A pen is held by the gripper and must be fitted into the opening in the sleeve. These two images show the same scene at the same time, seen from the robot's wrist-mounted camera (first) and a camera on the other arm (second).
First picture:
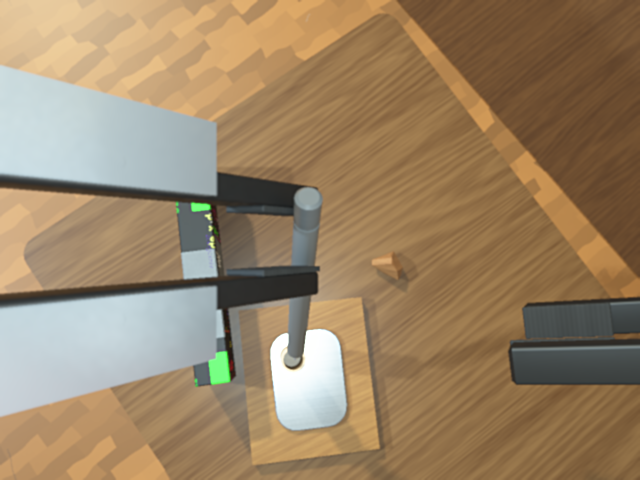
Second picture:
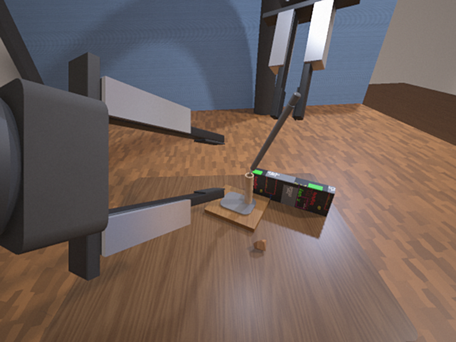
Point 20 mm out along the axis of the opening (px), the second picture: [250, 163]
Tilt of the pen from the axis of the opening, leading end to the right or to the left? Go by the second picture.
Left
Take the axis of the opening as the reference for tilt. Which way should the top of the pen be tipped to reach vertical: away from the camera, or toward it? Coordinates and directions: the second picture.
away
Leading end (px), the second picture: [249, 173]
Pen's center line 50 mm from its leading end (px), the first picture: [299, 313]
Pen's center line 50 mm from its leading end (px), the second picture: [264, 149]
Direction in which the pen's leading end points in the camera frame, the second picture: [-0.30, 0.66, 0.69]
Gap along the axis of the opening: 3 mm
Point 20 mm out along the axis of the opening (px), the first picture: [294, 361]
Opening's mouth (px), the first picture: [293, 359]
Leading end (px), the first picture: [295, 358]
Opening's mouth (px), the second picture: [249, 175]
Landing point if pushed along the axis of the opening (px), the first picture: [294, 358]
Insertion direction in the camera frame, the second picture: [0.02, 0.84, 0.54]
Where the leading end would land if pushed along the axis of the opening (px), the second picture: [249, 175]
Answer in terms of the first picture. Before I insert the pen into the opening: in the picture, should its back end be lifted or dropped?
Dropped
